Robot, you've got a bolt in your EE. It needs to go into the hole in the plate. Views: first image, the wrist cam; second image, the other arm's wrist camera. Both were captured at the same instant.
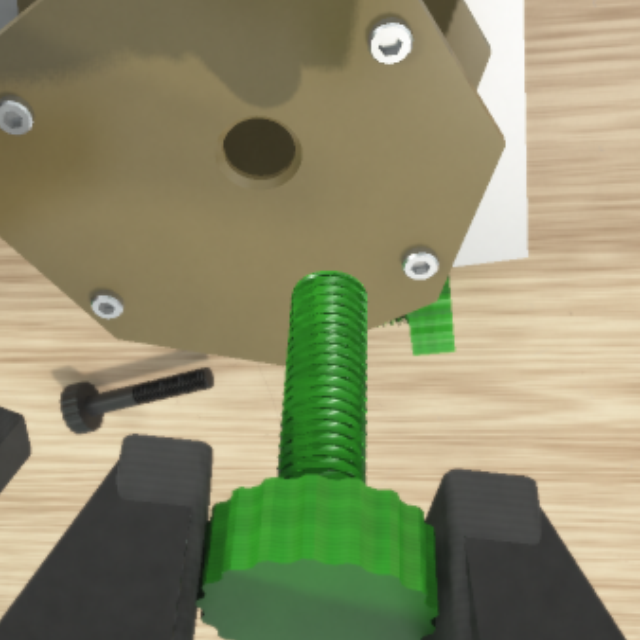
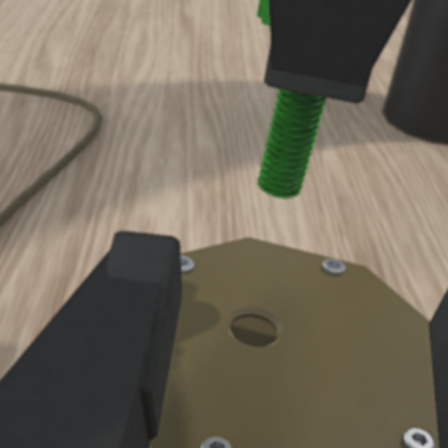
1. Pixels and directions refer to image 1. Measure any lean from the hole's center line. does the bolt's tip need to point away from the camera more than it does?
yes
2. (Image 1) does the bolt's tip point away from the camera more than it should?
no
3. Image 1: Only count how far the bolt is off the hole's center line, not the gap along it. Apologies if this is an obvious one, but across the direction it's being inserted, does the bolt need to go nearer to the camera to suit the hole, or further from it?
further
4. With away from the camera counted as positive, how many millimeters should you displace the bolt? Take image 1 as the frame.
1 mm
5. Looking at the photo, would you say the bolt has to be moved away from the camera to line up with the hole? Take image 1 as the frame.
Yes
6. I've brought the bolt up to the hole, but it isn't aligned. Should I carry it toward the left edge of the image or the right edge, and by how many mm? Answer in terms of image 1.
The left edge, 11 mm
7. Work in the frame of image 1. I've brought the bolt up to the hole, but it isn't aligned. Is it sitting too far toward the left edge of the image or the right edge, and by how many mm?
The right edge, 11 mm
